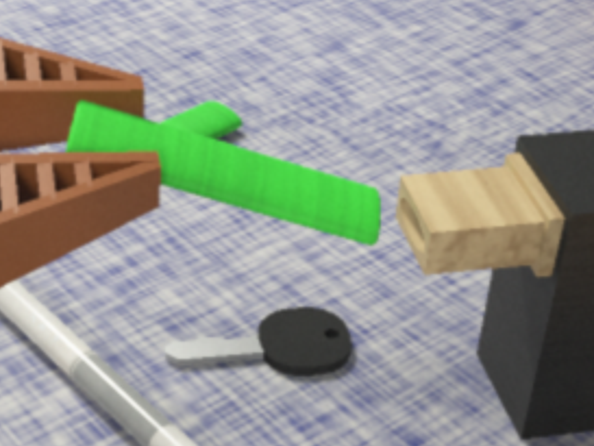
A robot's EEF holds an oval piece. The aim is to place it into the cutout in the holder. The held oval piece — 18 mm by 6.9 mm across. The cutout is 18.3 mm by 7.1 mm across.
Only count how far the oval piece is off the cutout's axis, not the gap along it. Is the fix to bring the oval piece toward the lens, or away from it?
Toward the lens, 3.6 mm.
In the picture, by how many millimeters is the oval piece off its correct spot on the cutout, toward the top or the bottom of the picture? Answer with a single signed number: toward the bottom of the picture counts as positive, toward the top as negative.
-2.3 mm
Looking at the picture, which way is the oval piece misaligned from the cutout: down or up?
Up
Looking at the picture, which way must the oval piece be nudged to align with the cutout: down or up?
Down
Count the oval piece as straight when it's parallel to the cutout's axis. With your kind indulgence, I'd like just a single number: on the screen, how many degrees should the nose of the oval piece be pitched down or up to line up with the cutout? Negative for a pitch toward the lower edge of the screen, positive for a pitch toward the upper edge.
+21°
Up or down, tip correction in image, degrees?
Up 21°
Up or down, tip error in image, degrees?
Down 21°
